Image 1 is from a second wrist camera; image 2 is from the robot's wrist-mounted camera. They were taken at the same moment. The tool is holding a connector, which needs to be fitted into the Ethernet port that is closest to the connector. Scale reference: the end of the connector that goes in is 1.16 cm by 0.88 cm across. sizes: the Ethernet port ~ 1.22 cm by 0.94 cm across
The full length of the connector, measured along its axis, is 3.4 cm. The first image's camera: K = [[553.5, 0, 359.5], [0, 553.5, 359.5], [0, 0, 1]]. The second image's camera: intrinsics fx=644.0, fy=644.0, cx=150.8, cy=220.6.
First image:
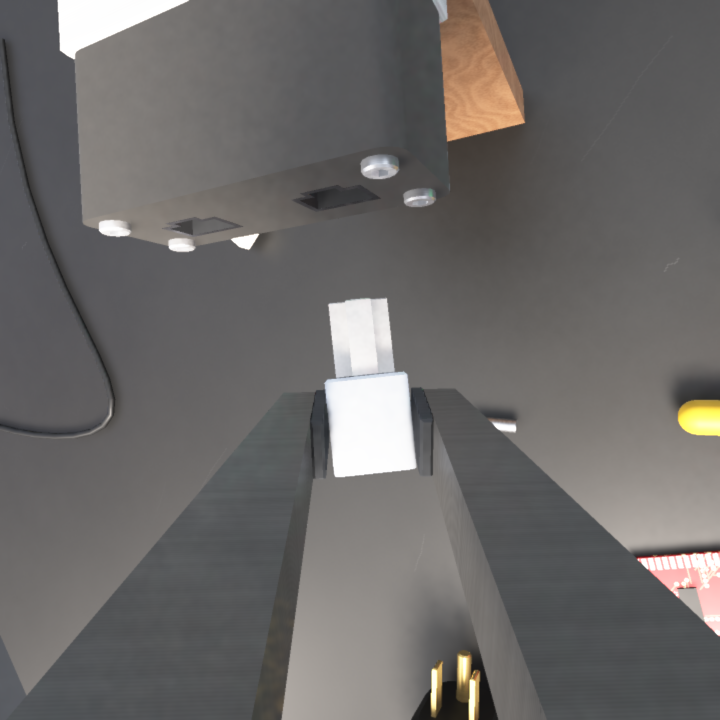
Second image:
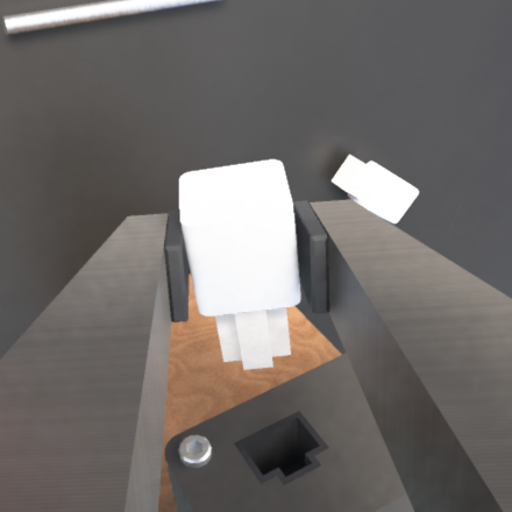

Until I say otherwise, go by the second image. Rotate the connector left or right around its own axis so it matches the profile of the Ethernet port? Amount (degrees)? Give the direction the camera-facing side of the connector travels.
right, 26°
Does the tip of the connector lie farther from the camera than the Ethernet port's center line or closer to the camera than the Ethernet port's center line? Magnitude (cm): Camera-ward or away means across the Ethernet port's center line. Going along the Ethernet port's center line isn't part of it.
farther, 0.7 cm
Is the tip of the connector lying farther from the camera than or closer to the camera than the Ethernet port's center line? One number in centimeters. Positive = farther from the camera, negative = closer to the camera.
+0.7
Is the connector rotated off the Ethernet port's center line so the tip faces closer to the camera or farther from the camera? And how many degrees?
farther, 1°
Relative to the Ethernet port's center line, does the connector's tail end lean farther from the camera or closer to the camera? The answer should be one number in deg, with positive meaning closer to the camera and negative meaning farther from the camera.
+1
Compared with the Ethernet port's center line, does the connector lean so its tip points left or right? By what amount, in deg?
right, 3°
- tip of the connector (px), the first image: (357, 302)
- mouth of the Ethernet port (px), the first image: (336, 199)
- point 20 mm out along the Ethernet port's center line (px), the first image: (342, 303)
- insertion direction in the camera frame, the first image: [-0.06, -1.00, 0.02]
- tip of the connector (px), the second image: (255, 345)
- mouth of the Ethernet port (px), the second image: (280, 445)
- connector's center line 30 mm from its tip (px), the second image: (235, 210)
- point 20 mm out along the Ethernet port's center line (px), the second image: (277, 373)
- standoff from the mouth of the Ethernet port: 1.9 cm
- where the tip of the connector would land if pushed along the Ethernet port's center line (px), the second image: (260, 412)
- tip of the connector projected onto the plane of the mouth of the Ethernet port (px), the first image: (352, 209)
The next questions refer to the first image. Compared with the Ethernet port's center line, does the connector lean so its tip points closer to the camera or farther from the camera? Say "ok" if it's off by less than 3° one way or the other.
ok
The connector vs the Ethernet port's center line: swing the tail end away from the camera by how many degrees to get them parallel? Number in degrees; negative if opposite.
+1
